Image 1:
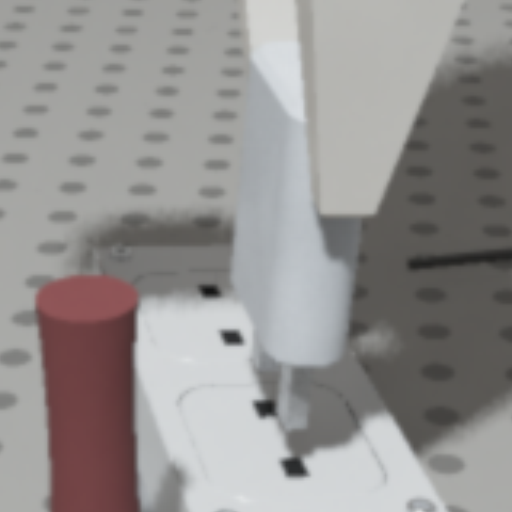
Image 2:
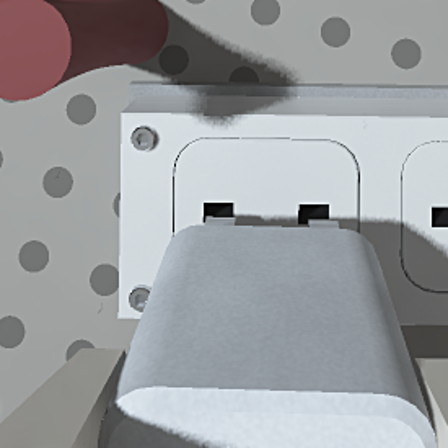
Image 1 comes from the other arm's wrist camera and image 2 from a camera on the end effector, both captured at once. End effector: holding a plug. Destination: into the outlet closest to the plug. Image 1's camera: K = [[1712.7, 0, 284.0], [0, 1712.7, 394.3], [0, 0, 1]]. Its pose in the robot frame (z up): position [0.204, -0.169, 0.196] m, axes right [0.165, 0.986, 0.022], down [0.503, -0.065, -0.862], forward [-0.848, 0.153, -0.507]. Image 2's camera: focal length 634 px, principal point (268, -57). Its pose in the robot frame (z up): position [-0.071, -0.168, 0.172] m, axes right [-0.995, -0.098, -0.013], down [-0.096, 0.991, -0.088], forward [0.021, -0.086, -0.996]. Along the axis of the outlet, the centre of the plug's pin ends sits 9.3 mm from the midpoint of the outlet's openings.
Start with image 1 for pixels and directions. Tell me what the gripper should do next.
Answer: Move the plug 1.4 mm to the right and 1.0 mm nearer to the camera. Then slide it straight in.
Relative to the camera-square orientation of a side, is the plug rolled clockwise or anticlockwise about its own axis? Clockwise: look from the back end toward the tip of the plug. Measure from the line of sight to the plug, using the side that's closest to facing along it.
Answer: anticlockwise
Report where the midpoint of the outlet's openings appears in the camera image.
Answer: (279, 437)
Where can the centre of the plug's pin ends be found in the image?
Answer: (277, 392)
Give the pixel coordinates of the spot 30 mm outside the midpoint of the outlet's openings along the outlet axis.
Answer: (295, 299)
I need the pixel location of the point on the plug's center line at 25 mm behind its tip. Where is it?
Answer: (290, 275)
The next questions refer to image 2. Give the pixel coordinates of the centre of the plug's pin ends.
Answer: (271, 227)
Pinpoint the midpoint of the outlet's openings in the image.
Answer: (266, 213)
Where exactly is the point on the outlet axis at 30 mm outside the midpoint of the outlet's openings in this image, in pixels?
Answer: (263, 281)
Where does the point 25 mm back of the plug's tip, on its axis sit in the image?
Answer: (270, 288)
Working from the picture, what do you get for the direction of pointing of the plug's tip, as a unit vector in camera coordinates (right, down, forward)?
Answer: [0.01, 0.01, 1.00]
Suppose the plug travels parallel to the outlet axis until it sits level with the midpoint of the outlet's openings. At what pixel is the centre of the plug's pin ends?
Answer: (272, 209)
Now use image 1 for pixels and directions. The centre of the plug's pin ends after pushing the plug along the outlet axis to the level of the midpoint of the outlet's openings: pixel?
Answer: (272, 434)
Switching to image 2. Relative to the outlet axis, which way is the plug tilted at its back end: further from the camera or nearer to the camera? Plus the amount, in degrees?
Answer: 0°
